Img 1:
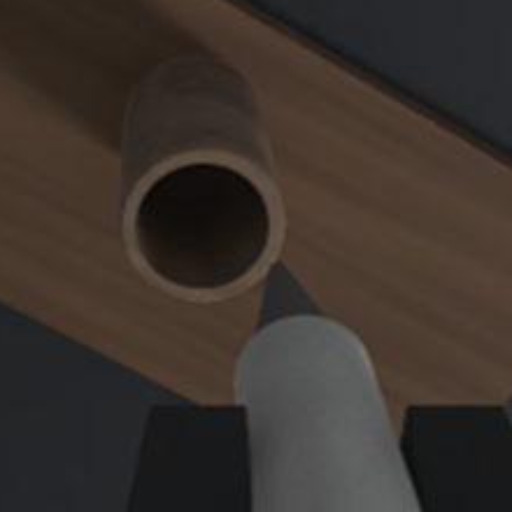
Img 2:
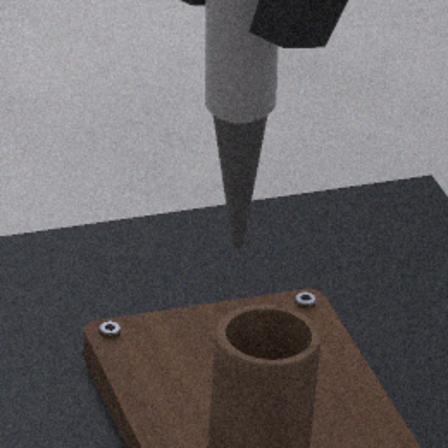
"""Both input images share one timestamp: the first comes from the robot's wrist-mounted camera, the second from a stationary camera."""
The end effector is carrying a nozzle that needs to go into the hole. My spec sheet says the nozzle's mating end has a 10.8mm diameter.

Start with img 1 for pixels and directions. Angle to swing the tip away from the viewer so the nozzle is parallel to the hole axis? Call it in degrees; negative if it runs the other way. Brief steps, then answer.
If it were straight, the nozzle would be seen about 23° from end-on
It's seen about 19° from end-on
Its rear end leans 23 - 19 = 4° toward the viewer, so its tip points away from the viewer
So: -4

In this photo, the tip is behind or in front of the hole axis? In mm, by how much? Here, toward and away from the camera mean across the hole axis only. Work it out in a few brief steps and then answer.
Img 1: tip at [277, 270], hole at [202, 227]
Img 2: tip at [237, 245], hole at [268, 334]
Let g be the gap along the axis, d the offset away from img 1's camera, and s the offset to the right in img 1
s ≈ 8.3 mm
In img 1 it looks 5.8 mm out along the axis: 0.37 g + 0.93 d - 0.05 s = 5.8
In img 2 it looks 16.8 mm out along the axis: 0.81 g + 0.52 d + 0.28 s = 16.8
Solving: g = 18.2 mm, d = -0.6 mm
So: in front, 0.6 mm

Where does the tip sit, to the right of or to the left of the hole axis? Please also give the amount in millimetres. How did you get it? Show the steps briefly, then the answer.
Tip at [277, 270], hole at [202, 227]
Gap along the axis ≈ 18.3 mm
Pushed straight in, it lands at [267, 213]
Its miss has a component of 66.0 px to the right
Scale that way ≈ 7.95 px/mm
Offset = 66.0 / 7.95 = 8.3 mm
So: right, 8.3 mm
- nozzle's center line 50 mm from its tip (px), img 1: [318, 448]
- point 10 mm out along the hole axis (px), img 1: [205, 257]
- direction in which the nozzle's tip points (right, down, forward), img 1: [0.01, -0.38, 0.92]
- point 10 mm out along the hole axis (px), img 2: [272, 292]
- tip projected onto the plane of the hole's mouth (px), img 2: [231, 320]

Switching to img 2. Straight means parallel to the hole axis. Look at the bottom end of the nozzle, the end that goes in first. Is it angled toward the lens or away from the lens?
away

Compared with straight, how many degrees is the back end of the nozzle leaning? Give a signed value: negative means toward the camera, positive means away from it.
-4°
